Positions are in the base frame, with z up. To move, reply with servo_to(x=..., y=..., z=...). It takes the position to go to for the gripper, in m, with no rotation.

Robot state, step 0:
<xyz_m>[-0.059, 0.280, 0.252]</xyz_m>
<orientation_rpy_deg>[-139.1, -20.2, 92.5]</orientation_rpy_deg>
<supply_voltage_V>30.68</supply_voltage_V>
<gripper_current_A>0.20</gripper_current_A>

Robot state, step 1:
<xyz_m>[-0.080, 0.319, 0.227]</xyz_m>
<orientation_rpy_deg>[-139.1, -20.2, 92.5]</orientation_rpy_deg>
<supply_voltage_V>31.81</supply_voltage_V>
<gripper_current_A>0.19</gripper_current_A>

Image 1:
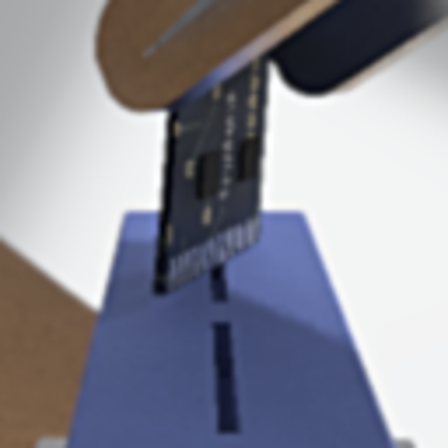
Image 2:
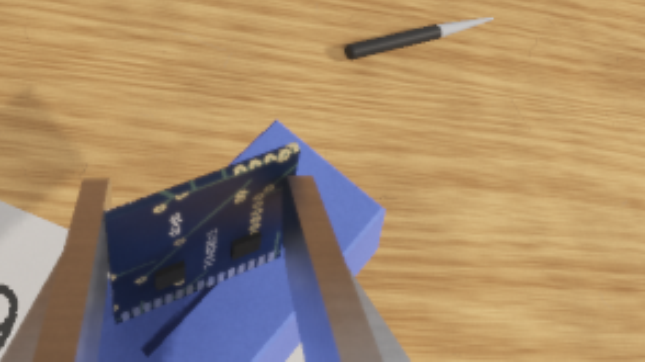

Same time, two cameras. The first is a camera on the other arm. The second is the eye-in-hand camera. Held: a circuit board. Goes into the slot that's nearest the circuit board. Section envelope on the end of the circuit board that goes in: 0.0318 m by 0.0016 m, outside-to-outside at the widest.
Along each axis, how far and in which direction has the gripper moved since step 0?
[-0.021, 0.039, -0.025]
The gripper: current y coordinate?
0.319
